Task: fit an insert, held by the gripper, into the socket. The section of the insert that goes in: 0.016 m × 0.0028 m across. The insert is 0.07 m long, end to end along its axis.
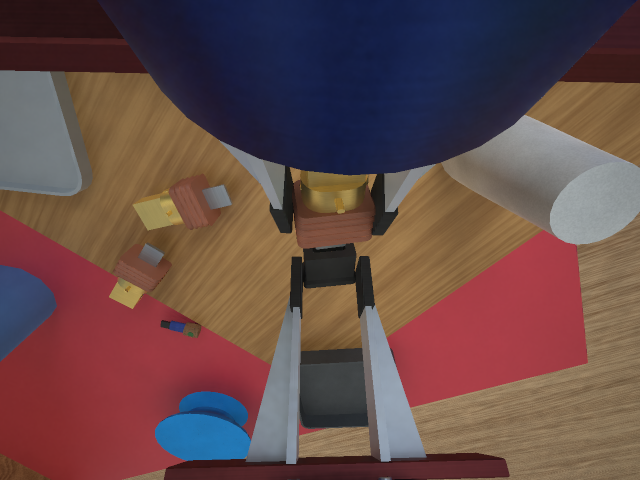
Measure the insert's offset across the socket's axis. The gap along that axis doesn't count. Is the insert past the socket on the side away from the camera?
No

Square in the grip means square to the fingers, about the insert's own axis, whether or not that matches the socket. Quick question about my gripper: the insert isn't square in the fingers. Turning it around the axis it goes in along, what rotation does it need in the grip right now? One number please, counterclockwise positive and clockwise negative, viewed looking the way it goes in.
-11°

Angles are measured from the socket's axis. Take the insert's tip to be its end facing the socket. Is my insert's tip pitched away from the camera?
Yes.

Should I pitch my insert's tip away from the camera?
No.

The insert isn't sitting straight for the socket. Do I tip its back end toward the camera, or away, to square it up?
Away
